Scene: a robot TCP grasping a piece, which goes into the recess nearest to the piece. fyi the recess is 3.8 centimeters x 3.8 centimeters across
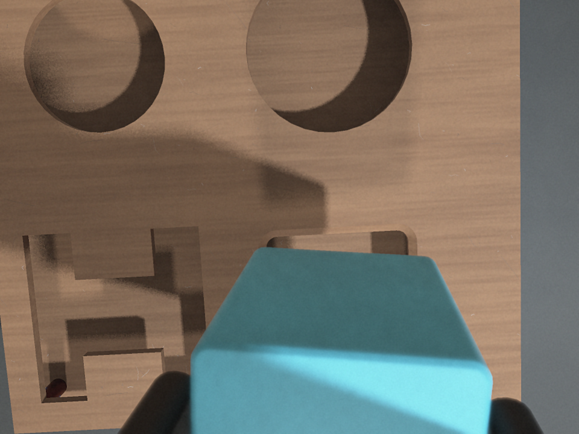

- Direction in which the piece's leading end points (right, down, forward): [0.11, -0.21, 0.97]
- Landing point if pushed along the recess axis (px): (328, 296)

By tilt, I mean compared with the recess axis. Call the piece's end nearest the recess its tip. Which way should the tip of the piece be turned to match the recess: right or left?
Left

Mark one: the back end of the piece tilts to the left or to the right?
left

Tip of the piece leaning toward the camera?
Yes

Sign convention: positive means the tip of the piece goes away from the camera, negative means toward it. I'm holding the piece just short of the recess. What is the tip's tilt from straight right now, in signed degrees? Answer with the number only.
-3
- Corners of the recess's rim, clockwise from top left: (265, 238), (409, 230), (413, 368), (273, 376)
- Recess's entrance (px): (340, 304)

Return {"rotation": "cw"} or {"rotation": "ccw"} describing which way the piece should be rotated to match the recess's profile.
{"rotation": "ccw"}
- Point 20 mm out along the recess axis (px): (348, 328)
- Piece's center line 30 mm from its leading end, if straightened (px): (357, 400)
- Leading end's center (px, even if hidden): (339, 336)
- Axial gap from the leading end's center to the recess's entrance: 31.9 mm
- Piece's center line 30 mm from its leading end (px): (335, 417)

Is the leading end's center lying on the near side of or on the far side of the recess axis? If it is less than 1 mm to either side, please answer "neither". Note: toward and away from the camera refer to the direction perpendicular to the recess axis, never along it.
Near side

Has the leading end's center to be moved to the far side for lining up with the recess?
Yes
